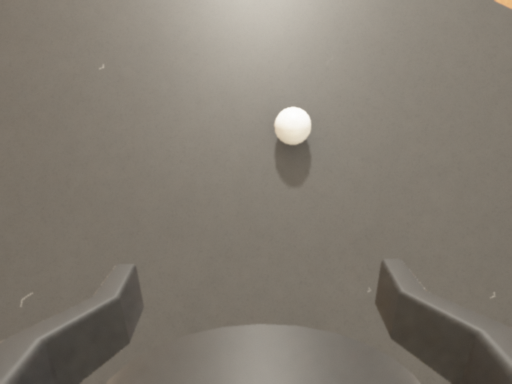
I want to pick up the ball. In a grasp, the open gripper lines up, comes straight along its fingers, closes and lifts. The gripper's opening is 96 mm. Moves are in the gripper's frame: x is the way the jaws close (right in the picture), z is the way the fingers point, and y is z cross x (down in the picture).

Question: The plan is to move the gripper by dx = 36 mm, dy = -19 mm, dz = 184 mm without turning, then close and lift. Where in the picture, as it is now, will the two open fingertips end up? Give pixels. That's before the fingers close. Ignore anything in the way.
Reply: (242, 126) and (354, 124)

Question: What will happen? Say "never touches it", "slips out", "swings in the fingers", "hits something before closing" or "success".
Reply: success

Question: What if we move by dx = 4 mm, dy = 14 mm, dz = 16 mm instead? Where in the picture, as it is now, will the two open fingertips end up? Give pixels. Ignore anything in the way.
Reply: (164, 287) and (371, 283)
